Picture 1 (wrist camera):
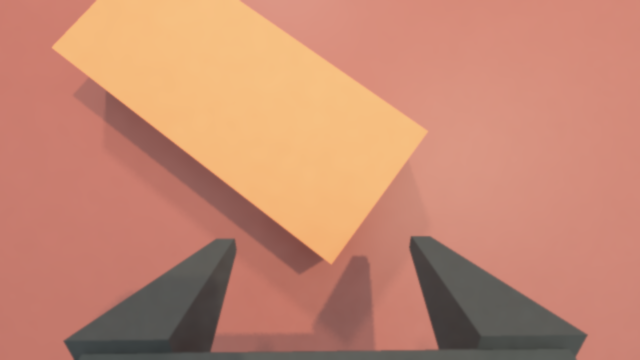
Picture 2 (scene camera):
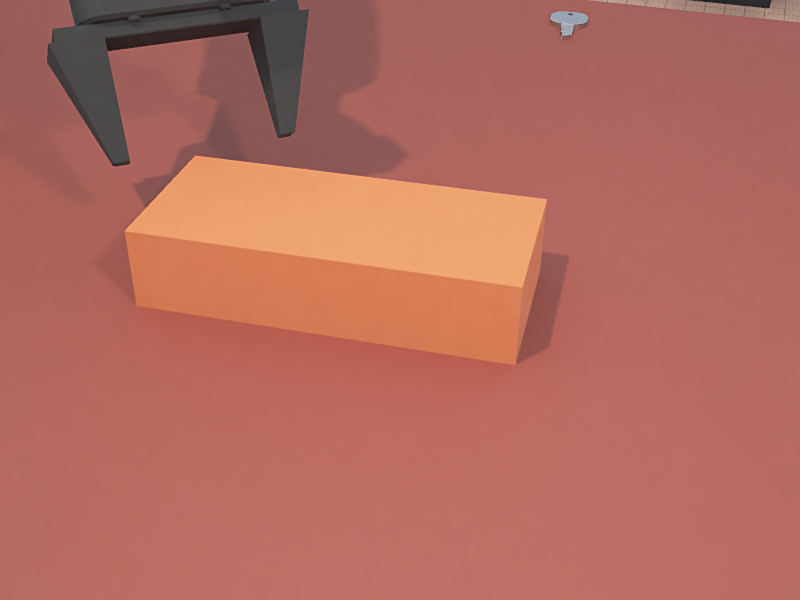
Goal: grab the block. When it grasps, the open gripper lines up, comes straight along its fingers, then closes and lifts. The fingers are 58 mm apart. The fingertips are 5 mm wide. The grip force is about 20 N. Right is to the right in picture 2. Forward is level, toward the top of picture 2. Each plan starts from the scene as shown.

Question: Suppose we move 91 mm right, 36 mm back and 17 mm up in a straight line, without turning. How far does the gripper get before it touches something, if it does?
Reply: All the way

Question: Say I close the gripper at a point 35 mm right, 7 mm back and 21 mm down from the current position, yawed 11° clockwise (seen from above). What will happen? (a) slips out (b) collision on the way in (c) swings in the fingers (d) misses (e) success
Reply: b

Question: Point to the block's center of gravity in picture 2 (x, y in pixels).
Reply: [342, 252]

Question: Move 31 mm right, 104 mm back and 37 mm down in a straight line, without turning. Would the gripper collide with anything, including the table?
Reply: Yes.
